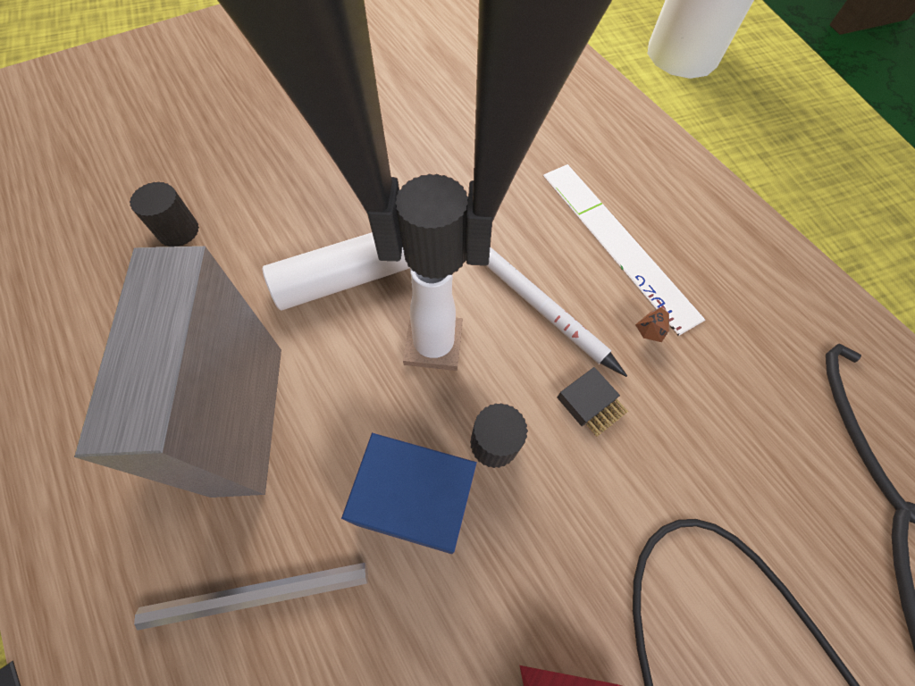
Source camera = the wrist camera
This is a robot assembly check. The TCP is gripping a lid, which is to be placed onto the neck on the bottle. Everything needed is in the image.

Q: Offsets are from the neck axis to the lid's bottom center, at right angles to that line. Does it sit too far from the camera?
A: No.

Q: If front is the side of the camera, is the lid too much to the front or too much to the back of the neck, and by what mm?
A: Too much to the front, 1.3 mm.

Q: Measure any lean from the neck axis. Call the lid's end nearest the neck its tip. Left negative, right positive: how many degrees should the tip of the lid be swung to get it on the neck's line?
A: -2°

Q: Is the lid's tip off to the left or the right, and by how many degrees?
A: The right, 2°

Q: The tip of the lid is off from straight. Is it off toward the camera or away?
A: toward

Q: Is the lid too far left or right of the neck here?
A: right
